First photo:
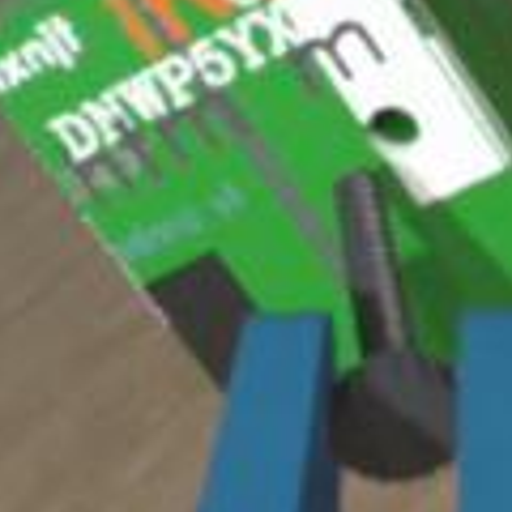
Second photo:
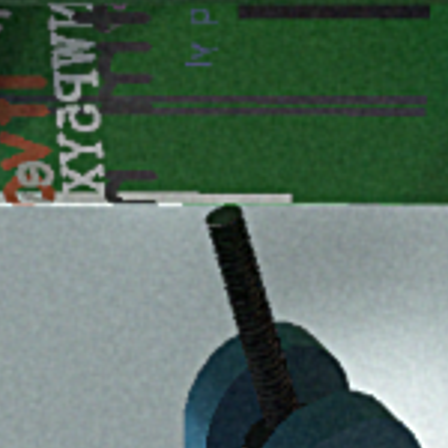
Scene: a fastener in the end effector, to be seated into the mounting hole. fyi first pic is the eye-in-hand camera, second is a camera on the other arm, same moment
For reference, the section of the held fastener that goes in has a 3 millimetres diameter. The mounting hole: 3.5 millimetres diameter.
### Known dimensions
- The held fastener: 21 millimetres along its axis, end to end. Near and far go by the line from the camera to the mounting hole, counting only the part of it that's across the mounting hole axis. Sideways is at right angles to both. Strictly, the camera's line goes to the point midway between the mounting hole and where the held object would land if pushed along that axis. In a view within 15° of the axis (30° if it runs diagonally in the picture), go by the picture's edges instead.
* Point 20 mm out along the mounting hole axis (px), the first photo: [321, 311]
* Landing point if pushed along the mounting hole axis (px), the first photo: [376, 140]
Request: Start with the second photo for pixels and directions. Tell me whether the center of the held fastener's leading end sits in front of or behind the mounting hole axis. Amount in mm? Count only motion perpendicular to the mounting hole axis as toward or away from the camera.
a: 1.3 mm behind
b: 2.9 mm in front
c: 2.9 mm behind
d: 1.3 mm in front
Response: a
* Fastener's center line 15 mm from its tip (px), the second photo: [275, 390]
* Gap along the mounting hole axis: 5.7 mm
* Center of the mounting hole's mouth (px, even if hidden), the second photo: [219, 160]
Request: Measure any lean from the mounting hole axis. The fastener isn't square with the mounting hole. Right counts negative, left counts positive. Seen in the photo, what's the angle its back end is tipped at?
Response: -14°
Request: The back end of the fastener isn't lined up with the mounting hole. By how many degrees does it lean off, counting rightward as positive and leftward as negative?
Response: +14°
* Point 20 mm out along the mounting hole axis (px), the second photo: [225, 375]
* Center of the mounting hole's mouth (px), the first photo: [393, 130]
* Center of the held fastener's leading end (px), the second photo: [223, 213]
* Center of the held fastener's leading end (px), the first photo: [357, 186]
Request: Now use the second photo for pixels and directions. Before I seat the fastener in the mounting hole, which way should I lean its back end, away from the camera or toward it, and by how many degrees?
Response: Away from the camera, by 12 degrees.
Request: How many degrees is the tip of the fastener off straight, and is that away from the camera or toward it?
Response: 12°, away from the camera
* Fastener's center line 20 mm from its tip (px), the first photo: [399, 420]
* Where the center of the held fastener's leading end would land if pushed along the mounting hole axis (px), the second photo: [221, 149]
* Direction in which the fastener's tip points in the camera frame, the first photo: [-0.15, -0.61, 0.78]
